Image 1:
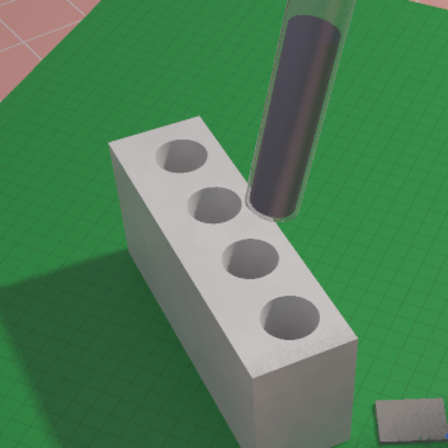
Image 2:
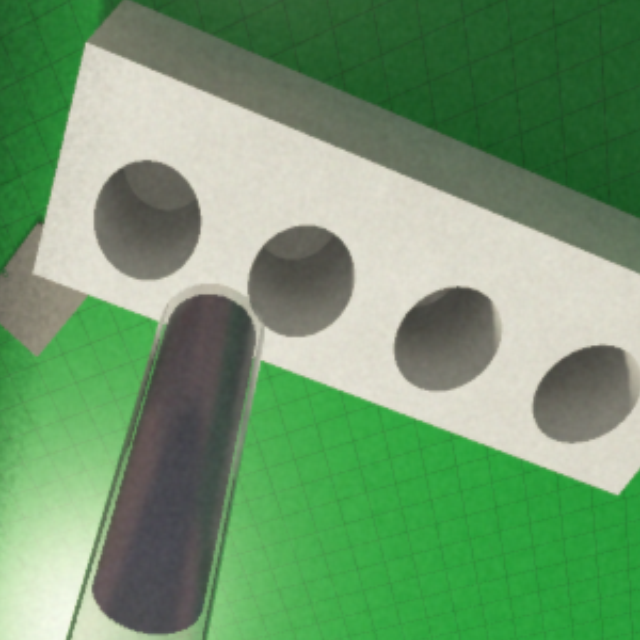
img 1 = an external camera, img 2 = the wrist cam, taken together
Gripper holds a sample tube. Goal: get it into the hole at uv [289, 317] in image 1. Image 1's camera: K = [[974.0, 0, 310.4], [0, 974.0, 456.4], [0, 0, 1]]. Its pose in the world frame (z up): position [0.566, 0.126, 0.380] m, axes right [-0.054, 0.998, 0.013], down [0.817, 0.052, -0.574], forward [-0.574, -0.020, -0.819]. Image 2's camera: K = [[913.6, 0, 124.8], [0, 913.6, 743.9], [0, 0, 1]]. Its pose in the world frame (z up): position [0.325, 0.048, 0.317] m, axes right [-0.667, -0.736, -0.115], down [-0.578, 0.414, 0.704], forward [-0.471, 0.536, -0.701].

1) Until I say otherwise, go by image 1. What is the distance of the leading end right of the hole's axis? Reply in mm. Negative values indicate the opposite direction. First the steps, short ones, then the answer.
Leading end at [271, 206], hole at [289, 317]
Gap along the axis ≈ 42.6 mm
Pushed straight in, it lands at [273, 286]
Its miss has a component of 15.7 px left
Scale that way ≈ 2.43 px/mm
Offset = 15.7 / 2.43 = 6.5 mm
So: -6.5
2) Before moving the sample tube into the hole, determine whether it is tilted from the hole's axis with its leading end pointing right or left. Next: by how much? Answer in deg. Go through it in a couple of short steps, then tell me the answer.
Leading end at [271, 206]
50 mm back along its center line: [300, 86]
If it were straight, that would be at [268, 90]
The difference has a component of 32.3 px right
At about 2.93 px/mm, that's 32.3 / 2.93 = 11.0 mm
Its back end leans asin(11.0 / 50) = 13° that way, so its leading end points left
So: Left, 13°
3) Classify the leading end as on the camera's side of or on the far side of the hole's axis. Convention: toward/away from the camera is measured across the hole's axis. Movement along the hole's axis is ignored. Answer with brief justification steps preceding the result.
Image 1: leading end at [271, 206], hole at [289, 317]
Image 2: leading end at [211, 331], hole at [147, 222]
Let g be the gap along the axis, d the offset away from image 1's camera, and s the offset to the right in image 1
s ≈ -6.4 mm
In image 1 it looks 41.9 mm out along the axis: 0.68 g + 0.73 d + 0.01 s = 41.9
In image 2 it looks 18.7 mm across the axis (right is positive): 0.91 d - 0.41 s = 18.7
Solving: g = 42.7 mm, d = 17.7 mm
So: Far side
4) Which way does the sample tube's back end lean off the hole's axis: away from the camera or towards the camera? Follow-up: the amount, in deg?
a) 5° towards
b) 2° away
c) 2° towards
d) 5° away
d
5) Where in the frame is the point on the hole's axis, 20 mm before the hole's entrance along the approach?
[289, 282]
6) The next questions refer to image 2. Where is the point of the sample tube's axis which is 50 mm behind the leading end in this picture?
[169, 507]
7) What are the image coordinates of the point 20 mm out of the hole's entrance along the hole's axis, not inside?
[137, 251]
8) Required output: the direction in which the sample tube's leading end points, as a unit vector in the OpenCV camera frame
[0.19, -0.83, 0.52]
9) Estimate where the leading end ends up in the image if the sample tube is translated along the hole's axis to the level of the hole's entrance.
[220, 260]
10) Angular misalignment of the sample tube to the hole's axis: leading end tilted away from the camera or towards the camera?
Towards
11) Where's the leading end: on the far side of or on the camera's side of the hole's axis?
Far side
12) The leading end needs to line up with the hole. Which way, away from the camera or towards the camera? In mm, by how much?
Towards, 3.9 mm
